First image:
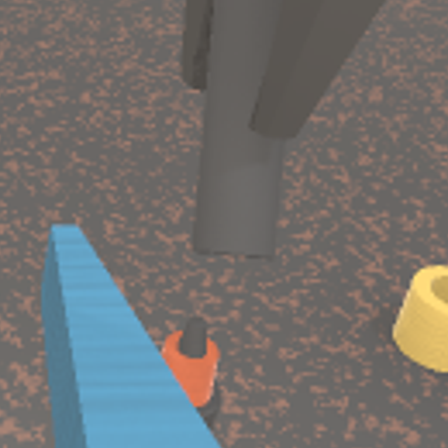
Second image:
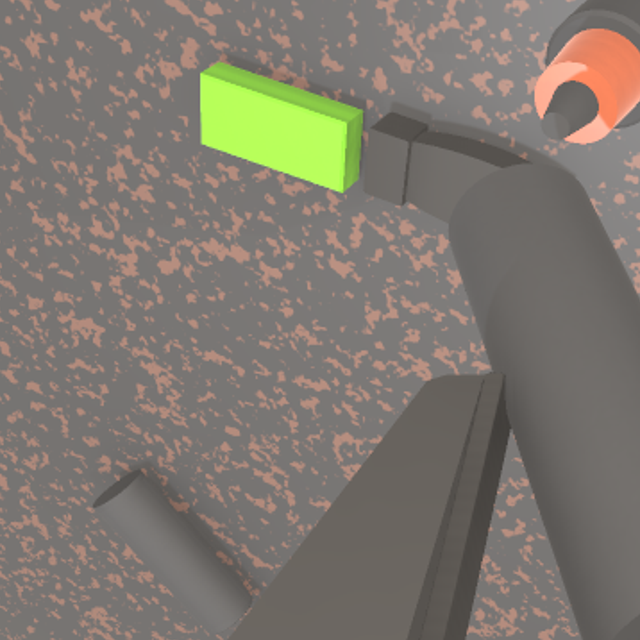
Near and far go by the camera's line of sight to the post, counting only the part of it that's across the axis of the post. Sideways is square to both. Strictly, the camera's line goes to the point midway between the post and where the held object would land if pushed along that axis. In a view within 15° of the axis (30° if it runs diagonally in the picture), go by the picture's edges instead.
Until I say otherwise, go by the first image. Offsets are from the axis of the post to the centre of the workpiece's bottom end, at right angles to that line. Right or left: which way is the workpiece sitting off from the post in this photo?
right
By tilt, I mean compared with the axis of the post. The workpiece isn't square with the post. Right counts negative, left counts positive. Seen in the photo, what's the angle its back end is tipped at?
9°
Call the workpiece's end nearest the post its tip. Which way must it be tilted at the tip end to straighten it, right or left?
left
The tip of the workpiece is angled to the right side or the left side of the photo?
It is angled to the right side.
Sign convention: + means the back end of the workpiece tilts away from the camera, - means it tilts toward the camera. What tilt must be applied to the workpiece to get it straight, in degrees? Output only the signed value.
-36
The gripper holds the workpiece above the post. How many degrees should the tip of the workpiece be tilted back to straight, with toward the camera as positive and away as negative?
-36°
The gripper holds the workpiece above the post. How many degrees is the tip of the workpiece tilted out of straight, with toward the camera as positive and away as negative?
+36°
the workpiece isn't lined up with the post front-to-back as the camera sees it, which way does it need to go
forward, toward the camera
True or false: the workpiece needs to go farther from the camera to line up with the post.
False
